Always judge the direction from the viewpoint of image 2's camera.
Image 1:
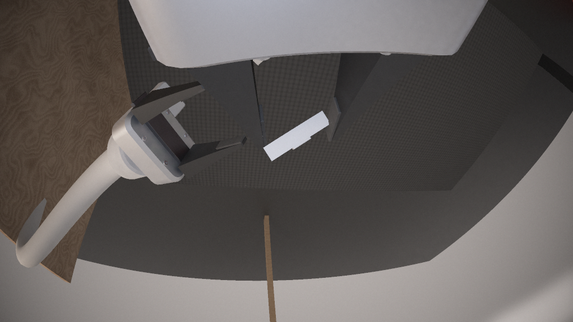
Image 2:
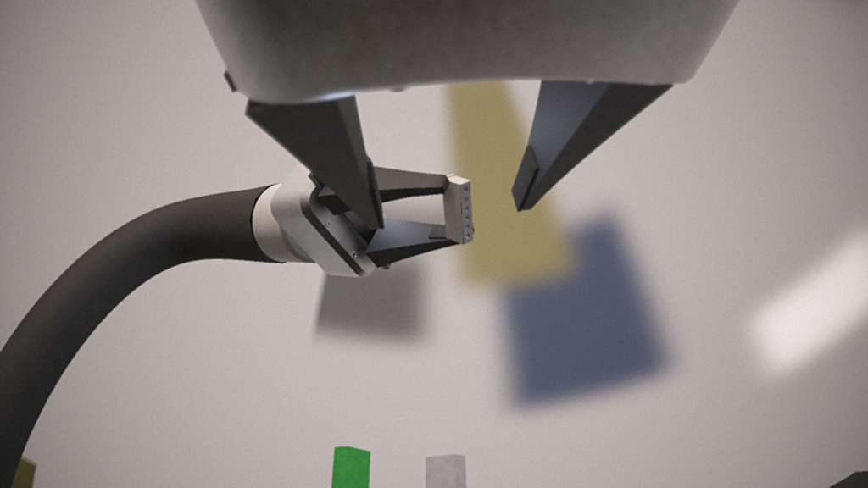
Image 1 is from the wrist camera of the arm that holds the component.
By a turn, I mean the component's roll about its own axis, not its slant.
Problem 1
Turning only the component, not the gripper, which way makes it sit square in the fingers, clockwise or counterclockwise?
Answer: Counterclockwise
